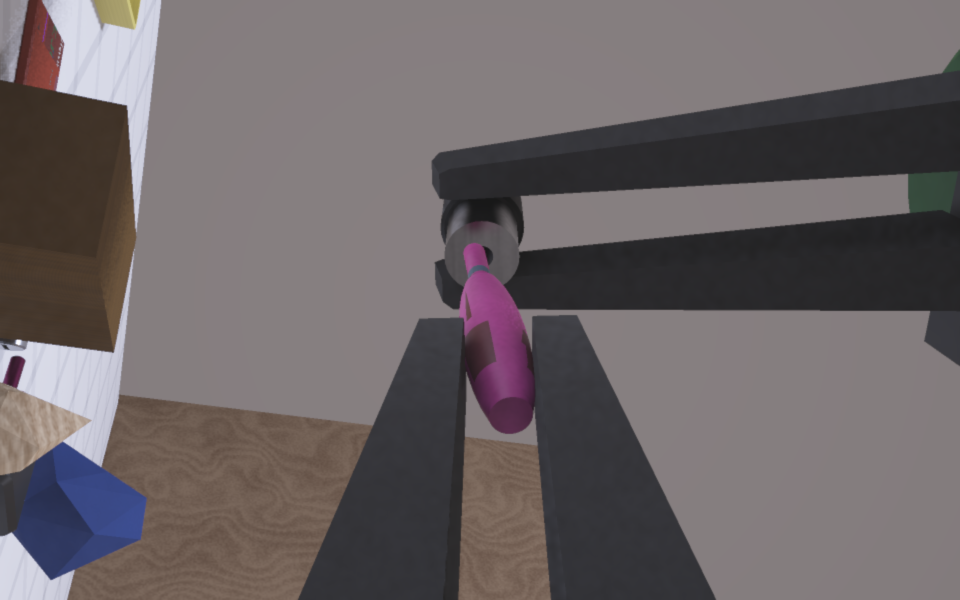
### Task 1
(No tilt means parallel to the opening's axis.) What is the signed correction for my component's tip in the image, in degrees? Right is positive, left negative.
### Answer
6.2°
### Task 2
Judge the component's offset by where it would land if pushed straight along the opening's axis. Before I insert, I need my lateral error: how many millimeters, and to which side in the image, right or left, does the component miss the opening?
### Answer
1 mm, left
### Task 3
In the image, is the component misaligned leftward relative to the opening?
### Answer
Yes
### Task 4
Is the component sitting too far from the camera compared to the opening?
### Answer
No
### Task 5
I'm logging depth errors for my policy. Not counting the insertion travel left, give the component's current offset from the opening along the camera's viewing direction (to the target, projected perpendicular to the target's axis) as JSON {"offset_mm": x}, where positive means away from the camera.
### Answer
{"offset_mm": -4}
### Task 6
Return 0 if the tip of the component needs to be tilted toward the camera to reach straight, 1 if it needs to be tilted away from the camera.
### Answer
1
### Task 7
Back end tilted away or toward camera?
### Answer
away
